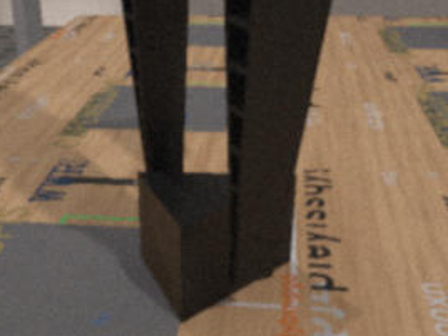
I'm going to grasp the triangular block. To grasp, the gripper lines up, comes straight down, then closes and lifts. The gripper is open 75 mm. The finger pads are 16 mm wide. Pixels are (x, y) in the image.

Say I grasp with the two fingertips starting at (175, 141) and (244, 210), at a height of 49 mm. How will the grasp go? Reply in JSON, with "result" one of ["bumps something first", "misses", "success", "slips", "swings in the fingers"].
{"result": "misses"}
